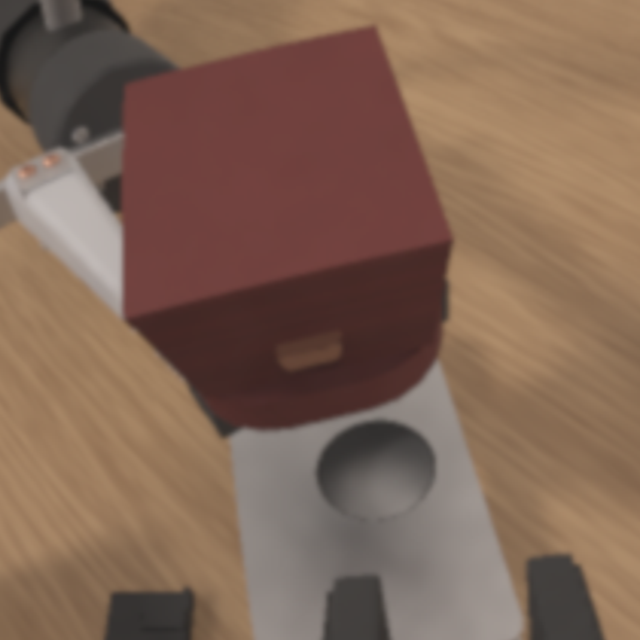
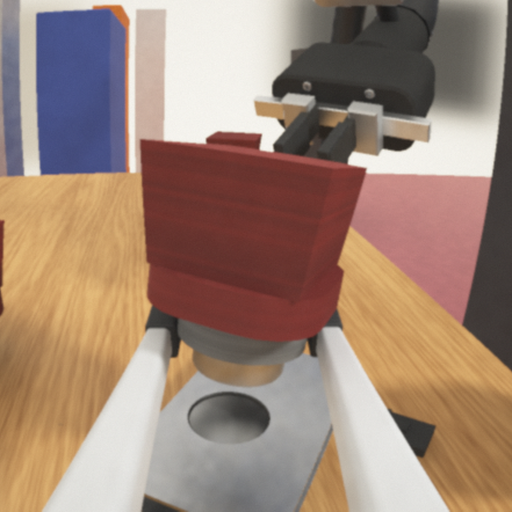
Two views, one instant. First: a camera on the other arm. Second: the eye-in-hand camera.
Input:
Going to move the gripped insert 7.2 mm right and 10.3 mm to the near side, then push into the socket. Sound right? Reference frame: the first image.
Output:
Not yet. Swing the gripped insert's back end 2.4° right and 9.4° to the far side, pivoting on its tip. Then make that move, and guide it straight in.
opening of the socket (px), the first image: (375, 467)
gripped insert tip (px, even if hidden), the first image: (325, 359)
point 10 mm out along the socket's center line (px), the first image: (371, 444)
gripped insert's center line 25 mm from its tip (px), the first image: (306, 295)
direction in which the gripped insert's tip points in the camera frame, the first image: [0.05, 0.49, 0.87]
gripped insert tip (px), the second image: (237, 365)
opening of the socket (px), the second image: (228, 416)
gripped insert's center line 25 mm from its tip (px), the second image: (248, 292)
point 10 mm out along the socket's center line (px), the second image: (229, 395)
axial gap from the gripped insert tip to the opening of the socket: 32.2 mm
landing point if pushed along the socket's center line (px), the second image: (234, 438)
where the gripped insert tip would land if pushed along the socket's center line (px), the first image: (342, 441)
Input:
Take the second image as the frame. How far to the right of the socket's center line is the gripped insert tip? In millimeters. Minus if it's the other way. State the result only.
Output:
2.4
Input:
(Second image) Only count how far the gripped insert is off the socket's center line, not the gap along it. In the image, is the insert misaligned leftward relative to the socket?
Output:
No
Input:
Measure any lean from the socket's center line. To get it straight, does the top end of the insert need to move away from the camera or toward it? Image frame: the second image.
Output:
Toward
